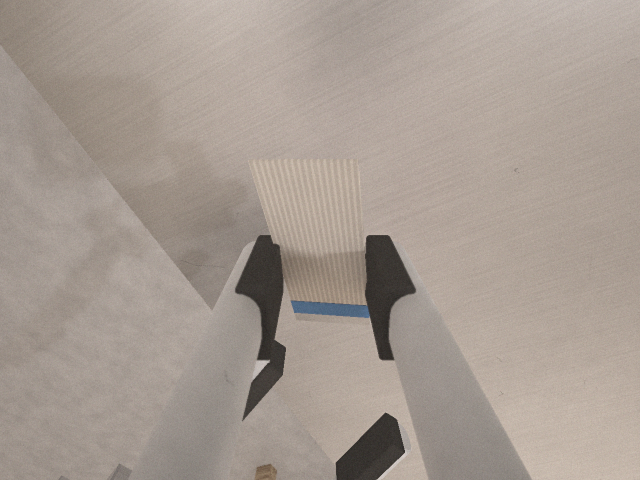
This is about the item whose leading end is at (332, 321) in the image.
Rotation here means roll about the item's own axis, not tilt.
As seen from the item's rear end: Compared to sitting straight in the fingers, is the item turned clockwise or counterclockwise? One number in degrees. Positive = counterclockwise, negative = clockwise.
-9
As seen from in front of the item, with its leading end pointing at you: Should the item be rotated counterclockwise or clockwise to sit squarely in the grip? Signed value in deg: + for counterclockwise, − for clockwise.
-9
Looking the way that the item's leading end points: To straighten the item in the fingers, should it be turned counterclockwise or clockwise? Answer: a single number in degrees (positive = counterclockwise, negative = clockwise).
+9
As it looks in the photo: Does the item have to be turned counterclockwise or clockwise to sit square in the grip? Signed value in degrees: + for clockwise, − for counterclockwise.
-9
